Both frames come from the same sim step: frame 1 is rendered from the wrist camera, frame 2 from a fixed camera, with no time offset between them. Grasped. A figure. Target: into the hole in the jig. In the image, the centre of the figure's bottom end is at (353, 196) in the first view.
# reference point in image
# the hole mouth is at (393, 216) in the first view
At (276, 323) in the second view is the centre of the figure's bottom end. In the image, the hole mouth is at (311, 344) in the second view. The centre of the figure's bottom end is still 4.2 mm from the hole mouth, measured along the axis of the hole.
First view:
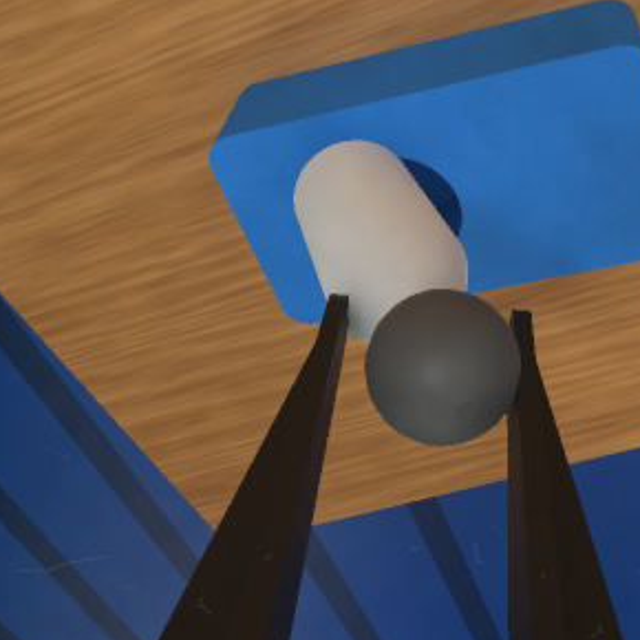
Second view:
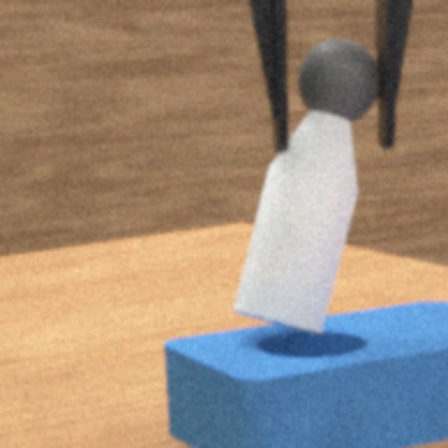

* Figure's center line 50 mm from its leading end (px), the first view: (419, 320)
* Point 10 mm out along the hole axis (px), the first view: (388, 244)
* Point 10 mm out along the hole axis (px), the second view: (310, 305)
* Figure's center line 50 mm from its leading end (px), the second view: (326, 130)
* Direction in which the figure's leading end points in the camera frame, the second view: [-0.25, 0.96, 0.11]
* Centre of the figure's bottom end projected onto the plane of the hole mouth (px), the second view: (277, 339)
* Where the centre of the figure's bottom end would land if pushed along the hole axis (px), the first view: (356, 184)
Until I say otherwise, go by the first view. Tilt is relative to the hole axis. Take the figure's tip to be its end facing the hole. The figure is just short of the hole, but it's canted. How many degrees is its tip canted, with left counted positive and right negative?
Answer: +16°
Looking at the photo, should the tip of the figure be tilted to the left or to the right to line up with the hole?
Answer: To the right.
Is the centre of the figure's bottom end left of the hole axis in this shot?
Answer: Yes
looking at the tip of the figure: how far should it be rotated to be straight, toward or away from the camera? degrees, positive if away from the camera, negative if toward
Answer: -14°
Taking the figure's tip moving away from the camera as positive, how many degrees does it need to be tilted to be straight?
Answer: -14°
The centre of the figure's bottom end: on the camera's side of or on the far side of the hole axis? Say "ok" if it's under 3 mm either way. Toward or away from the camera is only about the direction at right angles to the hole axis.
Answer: Camera's side
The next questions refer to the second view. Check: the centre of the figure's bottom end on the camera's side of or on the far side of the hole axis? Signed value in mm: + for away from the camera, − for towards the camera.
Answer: +5.5
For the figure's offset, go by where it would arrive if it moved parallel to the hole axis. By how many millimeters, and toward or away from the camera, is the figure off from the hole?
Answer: 5.5 mm away from the camera.
